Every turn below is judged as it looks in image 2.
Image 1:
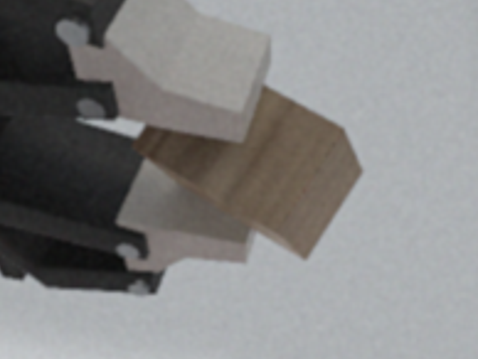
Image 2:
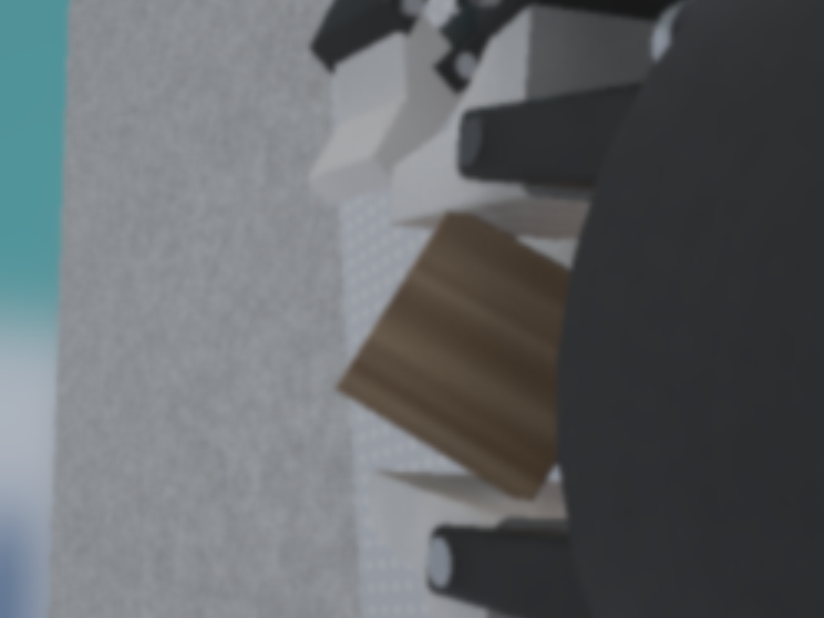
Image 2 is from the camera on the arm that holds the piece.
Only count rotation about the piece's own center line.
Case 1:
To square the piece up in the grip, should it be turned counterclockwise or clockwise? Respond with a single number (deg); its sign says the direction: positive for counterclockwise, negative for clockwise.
27.7
